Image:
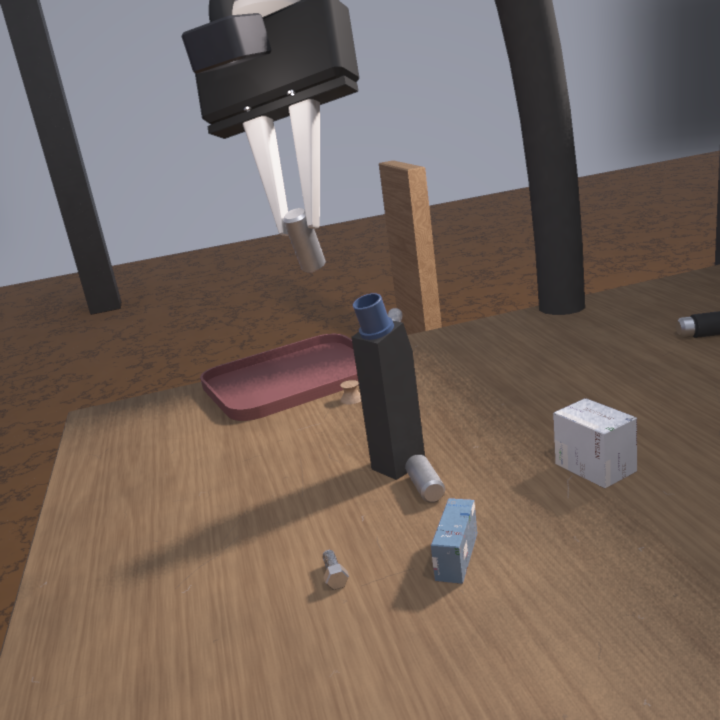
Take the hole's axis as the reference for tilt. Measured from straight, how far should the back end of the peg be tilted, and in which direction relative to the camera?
6°, away from the camera
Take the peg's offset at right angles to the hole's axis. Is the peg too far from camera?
Yes
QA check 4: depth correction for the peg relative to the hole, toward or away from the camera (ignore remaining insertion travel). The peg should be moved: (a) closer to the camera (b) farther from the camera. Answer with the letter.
a
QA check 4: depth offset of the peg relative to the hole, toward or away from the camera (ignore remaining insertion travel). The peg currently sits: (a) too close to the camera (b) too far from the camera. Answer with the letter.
b
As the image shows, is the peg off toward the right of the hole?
No
